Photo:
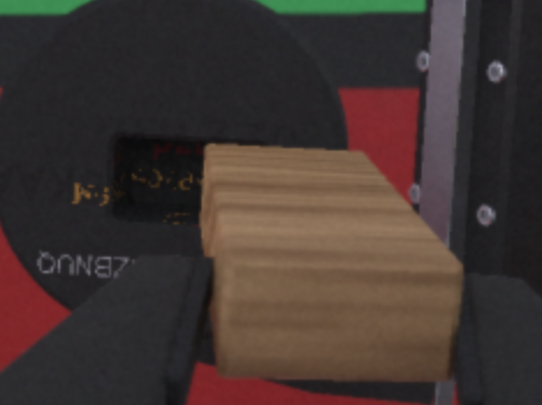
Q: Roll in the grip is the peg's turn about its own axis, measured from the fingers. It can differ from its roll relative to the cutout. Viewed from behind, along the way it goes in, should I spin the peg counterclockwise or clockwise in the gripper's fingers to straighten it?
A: counterclockwise

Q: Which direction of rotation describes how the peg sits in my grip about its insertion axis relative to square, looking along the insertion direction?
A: Clockwise

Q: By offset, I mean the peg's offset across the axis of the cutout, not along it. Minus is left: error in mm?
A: 18.4 mm

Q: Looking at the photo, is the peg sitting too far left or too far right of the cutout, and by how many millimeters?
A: Too far right, 18.4 mm

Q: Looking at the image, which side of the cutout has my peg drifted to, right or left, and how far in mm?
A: Right, 18.4 mm

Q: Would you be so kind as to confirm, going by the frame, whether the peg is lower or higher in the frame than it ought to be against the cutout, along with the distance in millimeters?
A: Higher, 2.7 mm

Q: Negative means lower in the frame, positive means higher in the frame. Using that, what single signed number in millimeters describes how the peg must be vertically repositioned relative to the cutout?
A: -2.7 mm

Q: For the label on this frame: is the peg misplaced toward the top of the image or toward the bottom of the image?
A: Top

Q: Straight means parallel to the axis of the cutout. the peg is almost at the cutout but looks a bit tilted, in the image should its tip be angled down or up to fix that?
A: its tip should be angled down.

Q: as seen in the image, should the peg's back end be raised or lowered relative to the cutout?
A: it should be raised.

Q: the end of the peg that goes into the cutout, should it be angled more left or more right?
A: right

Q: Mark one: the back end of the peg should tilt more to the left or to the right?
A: left

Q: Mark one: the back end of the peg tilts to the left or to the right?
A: right
